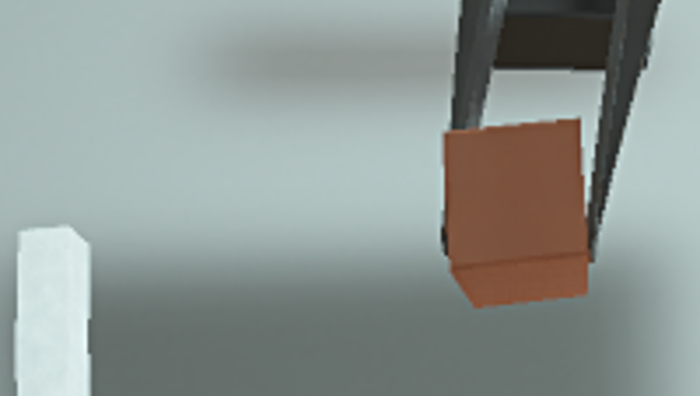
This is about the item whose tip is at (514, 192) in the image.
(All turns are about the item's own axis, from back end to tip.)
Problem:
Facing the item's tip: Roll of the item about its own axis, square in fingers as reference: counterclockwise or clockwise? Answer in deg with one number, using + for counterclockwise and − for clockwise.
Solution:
9

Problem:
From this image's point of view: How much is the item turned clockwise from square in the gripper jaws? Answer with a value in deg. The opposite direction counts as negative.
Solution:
-9

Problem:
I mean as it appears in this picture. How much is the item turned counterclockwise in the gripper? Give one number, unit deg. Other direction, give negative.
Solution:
9

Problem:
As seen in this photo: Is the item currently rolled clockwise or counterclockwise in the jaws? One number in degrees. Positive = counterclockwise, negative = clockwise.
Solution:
9
